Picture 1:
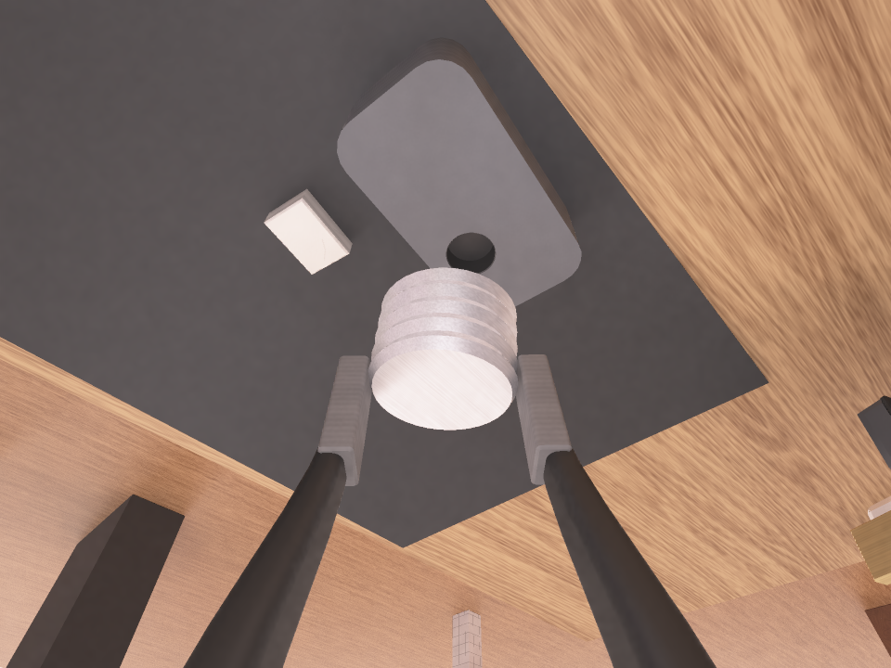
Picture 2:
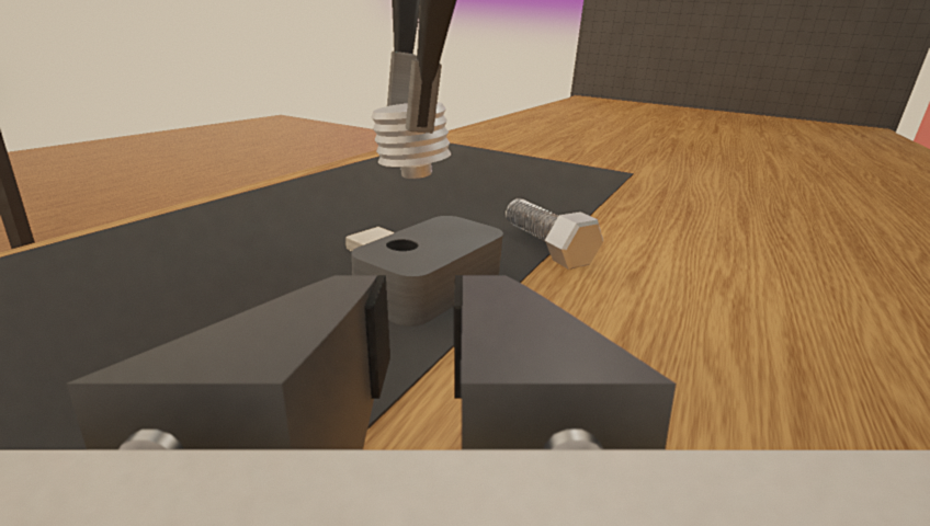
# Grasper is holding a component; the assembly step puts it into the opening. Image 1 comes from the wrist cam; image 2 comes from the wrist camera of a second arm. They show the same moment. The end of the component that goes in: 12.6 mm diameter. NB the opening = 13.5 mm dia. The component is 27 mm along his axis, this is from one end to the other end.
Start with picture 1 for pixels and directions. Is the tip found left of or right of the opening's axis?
left

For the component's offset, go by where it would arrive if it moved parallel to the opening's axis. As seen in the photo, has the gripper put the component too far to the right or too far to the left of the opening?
It has put it too far to the left.

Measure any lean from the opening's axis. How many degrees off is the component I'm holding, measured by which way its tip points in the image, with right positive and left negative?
3.4°

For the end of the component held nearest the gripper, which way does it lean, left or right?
left

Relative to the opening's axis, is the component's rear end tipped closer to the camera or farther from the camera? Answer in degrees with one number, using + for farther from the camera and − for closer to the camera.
8.4

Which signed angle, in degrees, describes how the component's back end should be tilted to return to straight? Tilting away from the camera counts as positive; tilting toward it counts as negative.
-8.4°

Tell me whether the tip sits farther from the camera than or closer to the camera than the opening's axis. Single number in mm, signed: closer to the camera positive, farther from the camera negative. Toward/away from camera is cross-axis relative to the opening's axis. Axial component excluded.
7

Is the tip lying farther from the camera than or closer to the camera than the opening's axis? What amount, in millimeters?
7 mm closer

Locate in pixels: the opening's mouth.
[470, 254]

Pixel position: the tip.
[450, 295]

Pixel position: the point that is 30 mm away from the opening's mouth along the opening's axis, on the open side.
[473, 322]

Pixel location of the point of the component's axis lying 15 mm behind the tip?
[446, 345]

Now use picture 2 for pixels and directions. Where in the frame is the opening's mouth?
[402, 245]

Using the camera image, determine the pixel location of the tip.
[417, 174]

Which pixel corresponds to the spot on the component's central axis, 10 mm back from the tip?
[413, 150]

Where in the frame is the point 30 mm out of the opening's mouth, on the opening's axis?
[403, 176]

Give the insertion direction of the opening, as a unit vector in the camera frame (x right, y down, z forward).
[-0.06, 0.91, 0.41]

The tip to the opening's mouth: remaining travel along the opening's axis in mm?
29 mm

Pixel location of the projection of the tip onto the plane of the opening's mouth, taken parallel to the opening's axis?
[415, 239]

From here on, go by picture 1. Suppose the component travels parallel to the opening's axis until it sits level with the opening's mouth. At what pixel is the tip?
[451, 231]

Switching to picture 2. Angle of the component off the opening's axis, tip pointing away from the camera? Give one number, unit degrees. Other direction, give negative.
-1.0

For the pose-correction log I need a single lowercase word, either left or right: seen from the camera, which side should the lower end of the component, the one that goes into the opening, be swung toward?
left

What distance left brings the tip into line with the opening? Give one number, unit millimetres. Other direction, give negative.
6

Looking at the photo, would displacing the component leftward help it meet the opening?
Yes
